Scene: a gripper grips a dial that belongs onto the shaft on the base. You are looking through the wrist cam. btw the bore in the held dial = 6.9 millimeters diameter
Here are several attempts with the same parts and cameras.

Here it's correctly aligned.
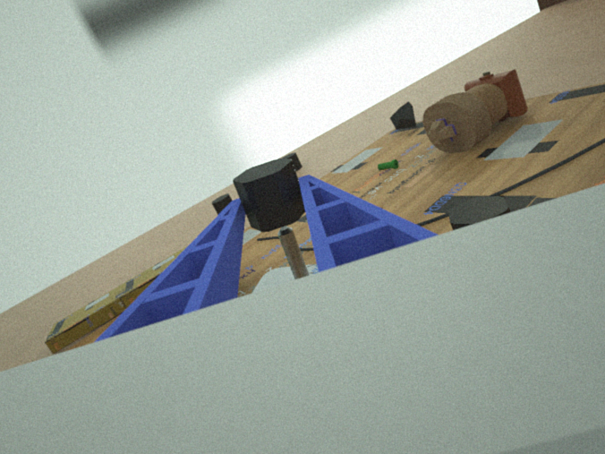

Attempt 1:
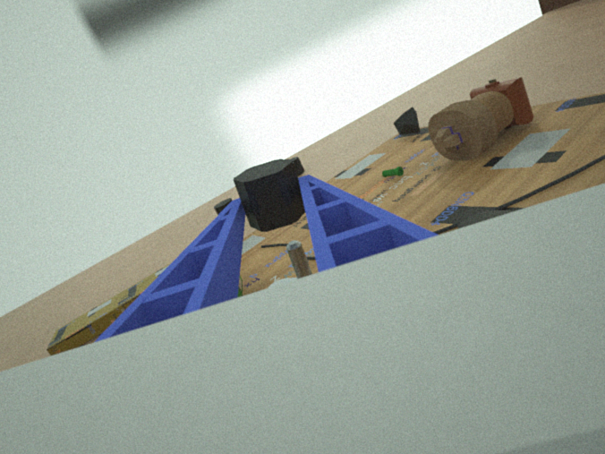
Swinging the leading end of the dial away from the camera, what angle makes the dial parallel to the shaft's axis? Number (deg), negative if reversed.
0
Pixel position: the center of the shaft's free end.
[292, 242]
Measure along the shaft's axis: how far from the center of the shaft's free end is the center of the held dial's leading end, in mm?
10.9 mm

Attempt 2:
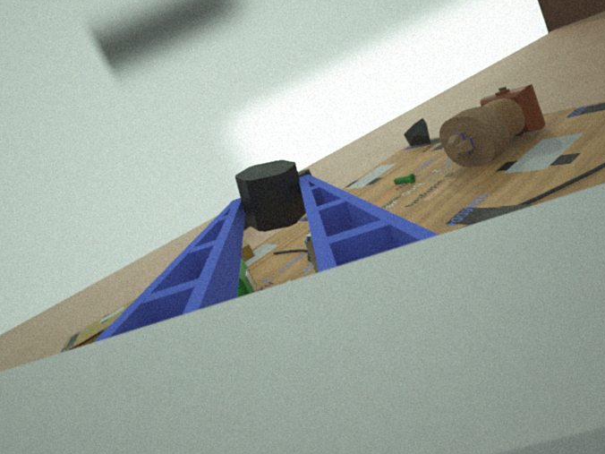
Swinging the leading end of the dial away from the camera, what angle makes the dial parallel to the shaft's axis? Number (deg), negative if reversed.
-5
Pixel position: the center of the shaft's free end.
[310, 234]
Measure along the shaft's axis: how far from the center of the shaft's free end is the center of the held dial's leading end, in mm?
11.0 mm

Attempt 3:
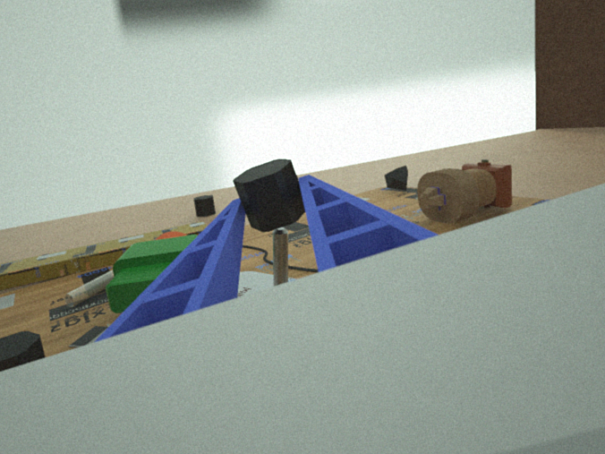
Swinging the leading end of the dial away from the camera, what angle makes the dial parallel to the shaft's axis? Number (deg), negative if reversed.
-5
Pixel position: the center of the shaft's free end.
[280, 228]
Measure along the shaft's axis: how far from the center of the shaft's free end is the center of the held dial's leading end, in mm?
6.2 mm

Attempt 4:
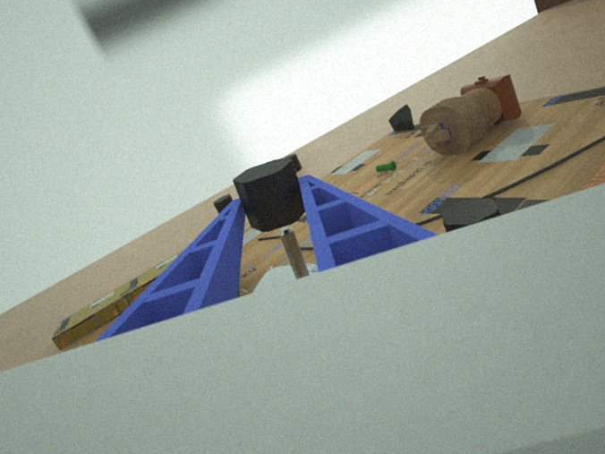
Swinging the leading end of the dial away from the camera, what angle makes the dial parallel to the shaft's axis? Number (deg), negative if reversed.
0
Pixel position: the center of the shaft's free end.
[284, 228]
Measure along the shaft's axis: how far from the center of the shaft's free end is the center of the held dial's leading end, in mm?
8.6 mm

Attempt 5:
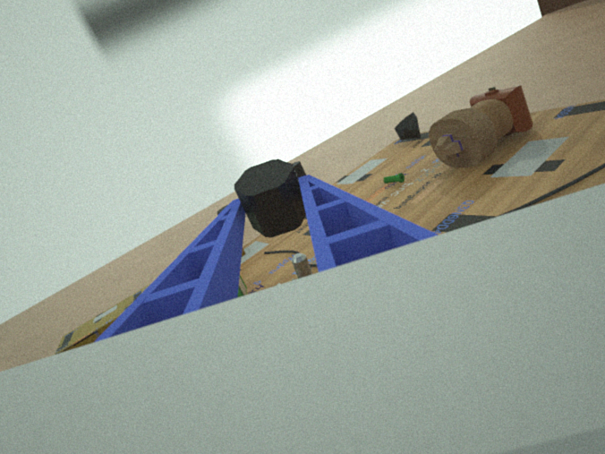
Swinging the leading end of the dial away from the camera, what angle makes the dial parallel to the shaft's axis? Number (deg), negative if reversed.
-14
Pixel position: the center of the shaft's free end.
[297, 255]
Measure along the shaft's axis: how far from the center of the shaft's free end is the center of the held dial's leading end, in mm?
17.1 mm

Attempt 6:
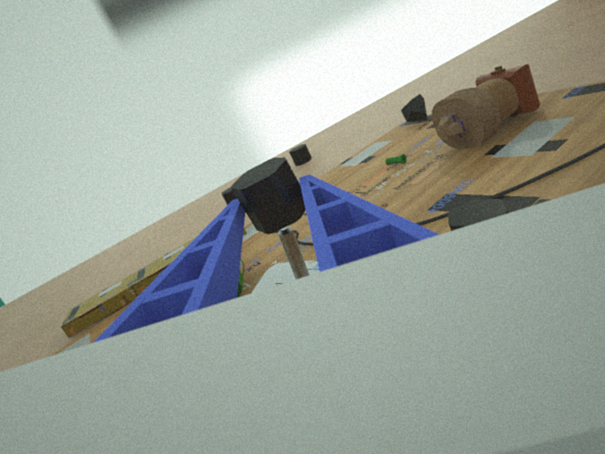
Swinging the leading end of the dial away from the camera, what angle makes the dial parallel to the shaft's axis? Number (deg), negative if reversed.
-1
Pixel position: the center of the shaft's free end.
[284, 228]
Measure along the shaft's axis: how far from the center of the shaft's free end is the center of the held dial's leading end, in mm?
6.9 mm

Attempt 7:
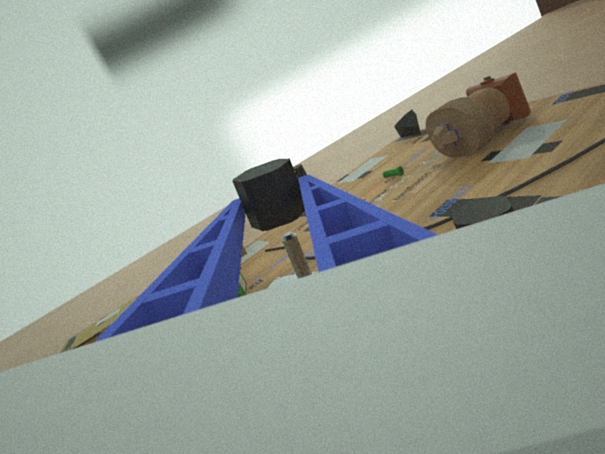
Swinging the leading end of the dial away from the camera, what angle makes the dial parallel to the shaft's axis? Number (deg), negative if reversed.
0
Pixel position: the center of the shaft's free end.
[287, 233]
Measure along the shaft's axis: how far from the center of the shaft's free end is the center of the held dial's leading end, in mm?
8.7 mm
